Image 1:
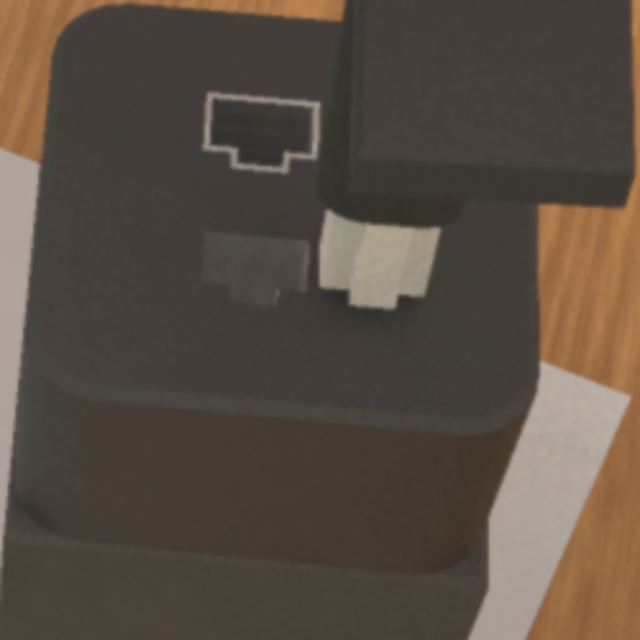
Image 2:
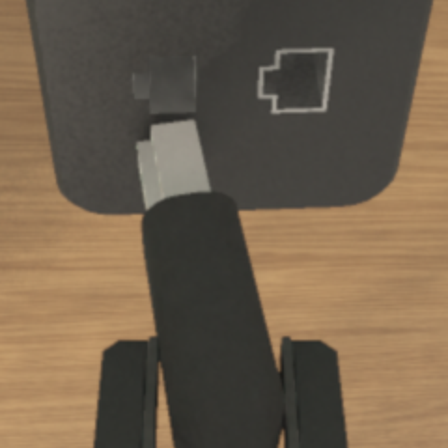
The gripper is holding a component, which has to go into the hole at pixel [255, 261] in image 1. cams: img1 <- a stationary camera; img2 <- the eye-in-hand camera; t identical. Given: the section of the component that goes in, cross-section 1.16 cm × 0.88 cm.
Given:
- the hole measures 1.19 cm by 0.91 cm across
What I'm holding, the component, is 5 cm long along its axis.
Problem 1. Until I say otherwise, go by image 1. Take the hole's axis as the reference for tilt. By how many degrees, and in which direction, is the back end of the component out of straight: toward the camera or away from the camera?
8°, away from the camera
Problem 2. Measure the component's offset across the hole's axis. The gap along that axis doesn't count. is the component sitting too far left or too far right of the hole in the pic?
too far right
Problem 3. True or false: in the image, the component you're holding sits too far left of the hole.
False
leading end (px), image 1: (371,270)
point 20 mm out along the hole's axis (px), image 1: (275,161)
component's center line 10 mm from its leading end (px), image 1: (384,212)
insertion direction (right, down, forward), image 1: [0.01, 0.53, 0.85]
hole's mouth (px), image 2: (172,85)
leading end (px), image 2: (173,146)
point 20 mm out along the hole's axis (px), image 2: (175,197)
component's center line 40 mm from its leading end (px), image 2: (222,391)
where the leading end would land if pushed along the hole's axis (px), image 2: (173,143)
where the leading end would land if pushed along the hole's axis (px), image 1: (370,273)
